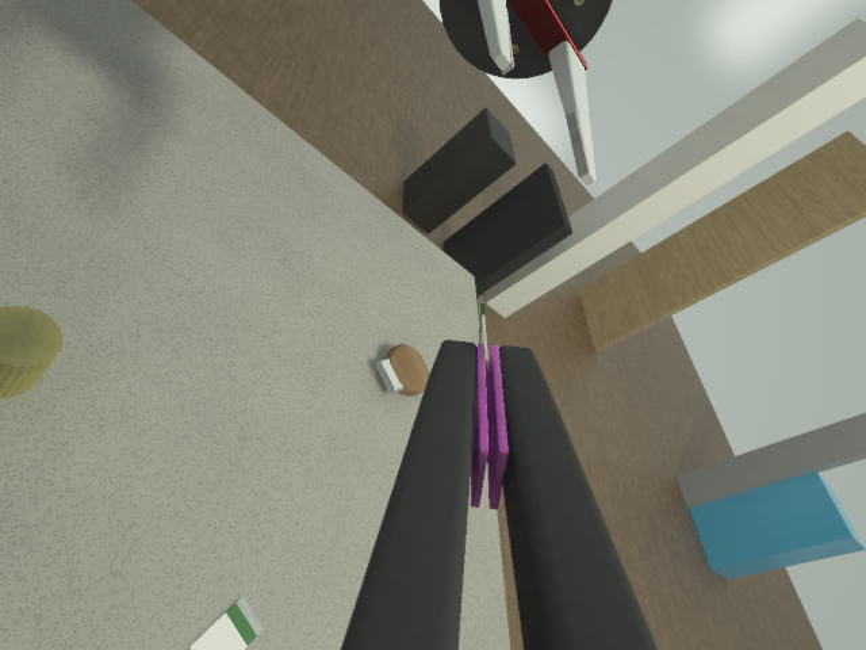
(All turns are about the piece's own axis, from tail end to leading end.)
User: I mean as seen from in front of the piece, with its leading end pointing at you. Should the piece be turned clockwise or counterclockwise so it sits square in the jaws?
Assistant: Counterclockwise
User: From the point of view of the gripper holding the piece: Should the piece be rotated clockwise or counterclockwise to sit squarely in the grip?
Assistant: Clockwise
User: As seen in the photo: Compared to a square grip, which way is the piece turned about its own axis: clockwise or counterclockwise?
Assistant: Counterclockwise
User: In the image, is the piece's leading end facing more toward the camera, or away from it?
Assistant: Away
